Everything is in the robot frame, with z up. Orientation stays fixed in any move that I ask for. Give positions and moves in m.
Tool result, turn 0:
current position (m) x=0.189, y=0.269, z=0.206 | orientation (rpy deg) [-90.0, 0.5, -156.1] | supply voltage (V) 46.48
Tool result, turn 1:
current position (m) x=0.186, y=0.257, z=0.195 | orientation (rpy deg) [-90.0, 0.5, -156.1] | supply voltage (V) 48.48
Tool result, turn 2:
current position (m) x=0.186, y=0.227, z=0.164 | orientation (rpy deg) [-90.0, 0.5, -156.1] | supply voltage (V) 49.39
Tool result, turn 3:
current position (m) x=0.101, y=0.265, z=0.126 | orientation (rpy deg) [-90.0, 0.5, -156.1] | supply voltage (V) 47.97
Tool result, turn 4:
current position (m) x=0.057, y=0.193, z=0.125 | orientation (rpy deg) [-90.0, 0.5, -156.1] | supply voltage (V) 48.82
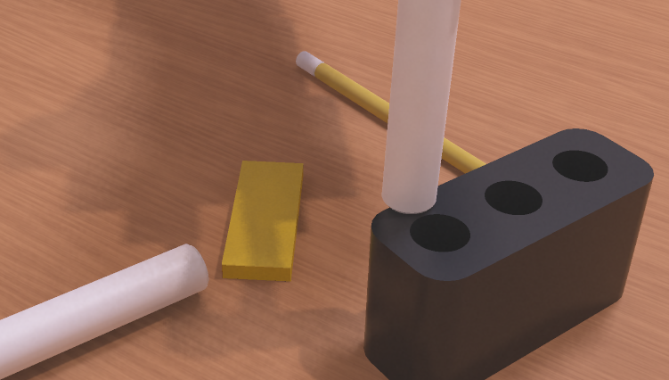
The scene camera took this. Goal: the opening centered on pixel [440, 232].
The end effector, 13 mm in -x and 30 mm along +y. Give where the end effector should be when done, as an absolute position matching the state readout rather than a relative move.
x=0.044, y=0.223, z=0.125
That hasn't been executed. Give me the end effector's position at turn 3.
x=0.101, y=0.265, z=0.126
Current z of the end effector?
0.125 m
